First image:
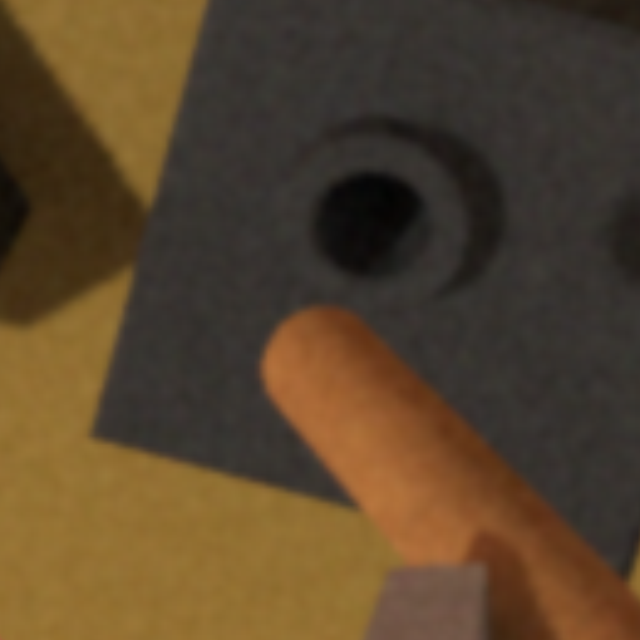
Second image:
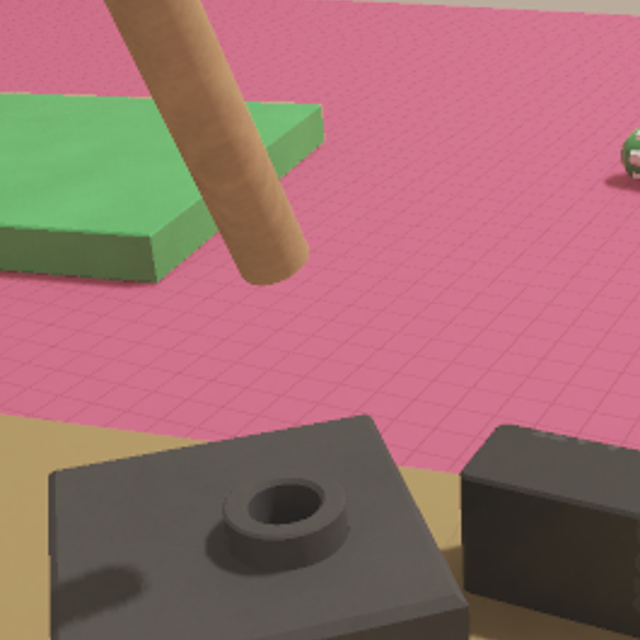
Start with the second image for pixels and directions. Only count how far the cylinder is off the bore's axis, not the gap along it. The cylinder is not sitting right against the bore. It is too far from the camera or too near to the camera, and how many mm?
Too near to the camera, by 1.9 mm.

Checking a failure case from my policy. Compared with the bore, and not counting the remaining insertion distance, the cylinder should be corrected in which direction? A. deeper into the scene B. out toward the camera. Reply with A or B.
A

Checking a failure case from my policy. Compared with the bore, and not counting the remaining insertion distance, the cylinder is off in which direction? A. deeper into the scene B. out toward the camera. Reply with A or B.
B

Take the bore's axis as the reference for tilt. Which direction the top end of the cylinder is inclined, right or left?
It is inclined to the left.

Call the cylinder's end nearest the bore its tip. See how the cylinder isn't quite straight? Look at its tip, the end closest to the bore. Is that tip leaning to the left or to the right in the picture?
Right

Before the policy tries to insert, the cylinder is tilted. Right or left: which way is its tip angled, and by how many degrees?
Right, 16 degrees

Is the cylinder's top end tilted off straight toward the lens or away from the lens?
Toward the lens, 14 degrees.

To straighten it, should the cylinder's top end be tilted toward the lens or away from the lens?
Away from the lens, 14 degrees.

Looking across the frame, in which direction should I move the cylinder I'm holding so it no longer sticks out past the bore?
To the left.
